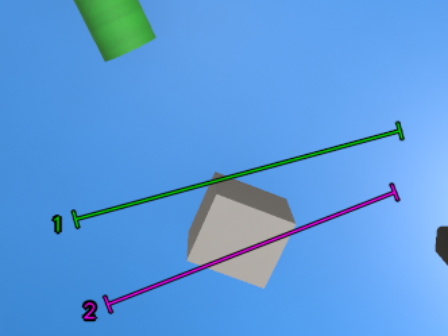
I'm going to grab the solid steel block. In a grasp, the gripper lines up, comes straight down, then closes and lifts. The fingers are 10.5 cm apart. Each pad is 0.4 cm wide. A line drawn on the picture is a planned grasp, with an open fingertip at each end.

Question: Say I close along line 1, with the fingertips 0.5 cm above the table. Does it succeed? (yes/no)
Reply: no
